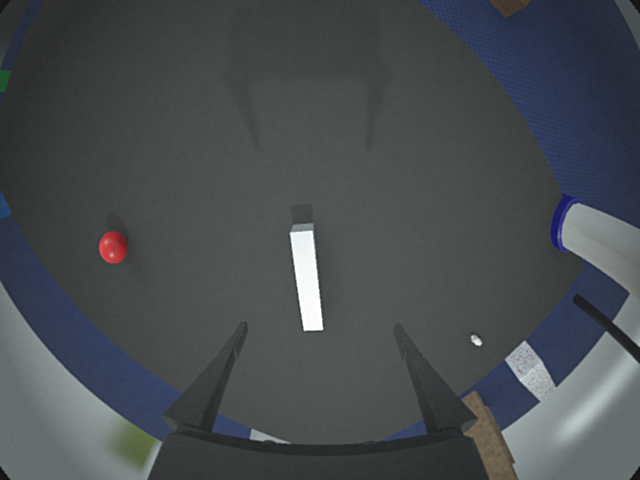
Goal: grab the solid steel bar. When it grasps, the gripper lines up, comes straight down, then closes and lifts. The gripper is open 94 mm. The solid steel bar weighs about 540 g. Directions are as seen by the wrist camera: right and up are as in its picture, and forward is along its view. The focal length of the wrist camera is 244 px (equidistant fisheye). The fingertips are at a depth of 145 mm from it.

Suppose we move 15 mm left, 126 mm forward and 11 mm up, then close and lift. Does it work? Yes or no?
Yes

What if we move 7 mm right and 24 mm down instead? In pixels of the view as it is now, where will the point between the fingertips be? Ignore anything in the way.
(331, 362)

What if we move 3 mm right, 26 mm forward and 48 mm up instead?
(325, 250)

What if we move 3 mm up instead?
(320, 324)

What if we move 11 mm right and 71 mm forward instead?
(332, 301)

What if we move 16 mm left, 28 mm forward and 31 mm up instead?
(298, 274)

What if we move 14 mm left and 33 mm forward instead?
(301, 313)

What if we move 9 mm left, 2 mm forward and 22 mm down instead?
(306, 358)

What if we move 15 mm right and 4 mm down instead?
(344, 335)
